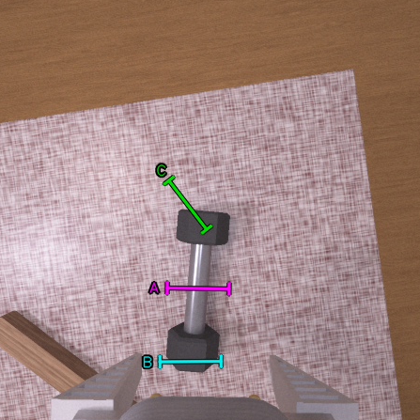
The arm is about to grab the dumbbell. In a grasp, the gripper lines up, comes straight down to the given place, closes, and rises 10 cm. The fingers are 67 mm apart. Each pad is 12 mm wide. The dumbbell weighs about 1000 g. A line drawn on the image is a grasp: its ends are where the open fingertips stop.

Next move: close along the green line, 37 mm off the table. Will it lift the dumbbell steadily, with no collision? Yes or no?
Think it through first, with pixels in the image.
Open fingertips: [168, 180] and [206, 229]
Way in: a finger hits the dumbbell at [204, 236].
Answer: No
